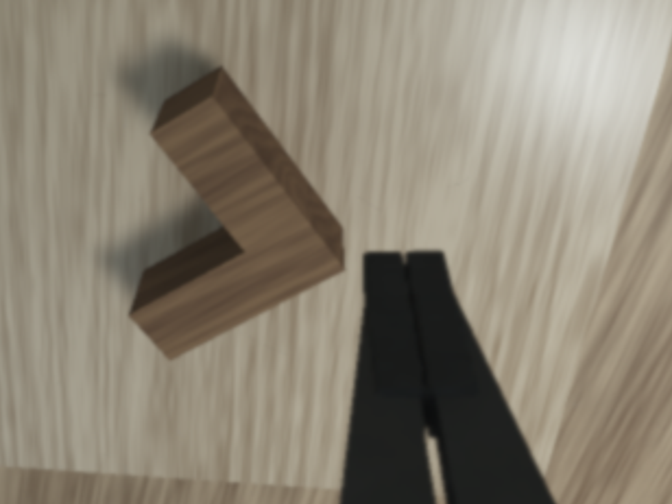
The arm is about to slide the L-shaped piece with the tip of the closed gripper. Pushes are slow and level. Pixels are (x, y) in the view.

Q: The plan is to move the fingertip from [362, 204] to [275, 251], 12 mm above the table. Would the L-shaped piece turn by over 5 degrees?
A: Yes.
